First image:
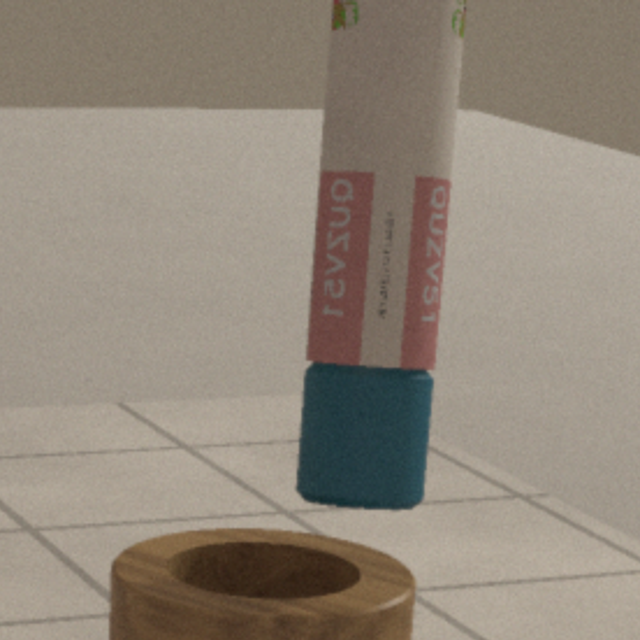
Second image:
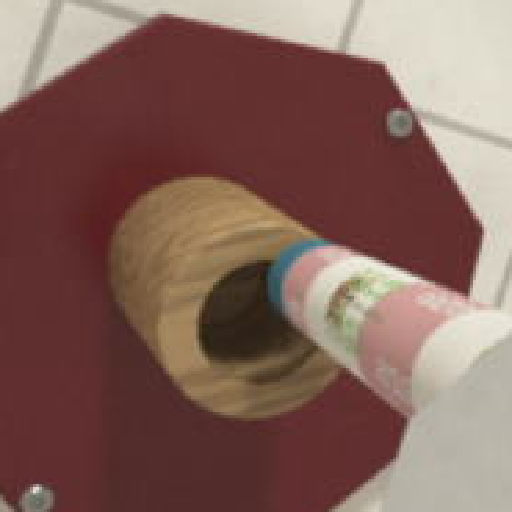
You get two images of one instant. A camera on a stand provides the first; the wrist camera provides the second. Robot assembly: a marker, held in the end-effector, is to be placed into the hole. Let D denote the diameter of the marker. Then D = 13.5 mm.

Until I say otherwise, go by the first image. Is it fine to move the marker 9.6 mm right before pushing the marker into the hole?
No. That move goes the wrong way. Tilt the marker's back end 11° toward the camera, pivoting on its leading end. Shift the marker 9.6 mm left. Then push it straight in.
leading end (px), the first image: (358, 504)
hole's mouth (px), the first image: (263, 569)
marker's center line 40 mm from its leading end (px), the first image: (390, 104)
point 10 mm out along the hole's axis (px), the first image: (269, 476)
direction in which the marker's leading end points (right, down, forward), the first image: [-0.07, 0.97, 0.24]
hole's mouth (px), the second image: (263, 322)
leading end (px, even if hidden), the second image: (310, 281)
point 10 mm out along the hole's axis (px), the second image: (281, 339)
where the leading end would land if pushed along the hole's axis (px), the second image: (297, 271)
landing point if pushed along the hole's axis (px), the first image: (354, 570)
